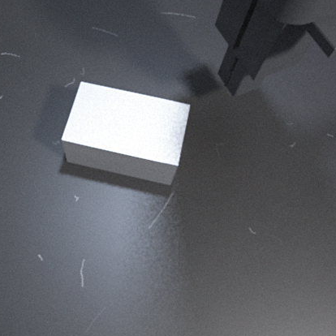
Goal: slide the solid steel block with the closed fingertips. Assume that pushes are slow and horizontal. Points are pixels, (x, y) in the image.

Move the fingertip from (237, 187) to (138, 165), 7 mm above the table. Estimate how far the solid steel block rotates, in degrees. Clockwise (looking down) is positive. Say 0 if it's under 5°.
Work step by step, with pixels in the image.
In the image, it goes mostly left.
The center of mass is at (126, 134). Projected to the push's height, it's at (126, 140).
The push's line passes below the center of mass.
Pushing left, below the center of mass, turns it clockwise.
Answer: 23
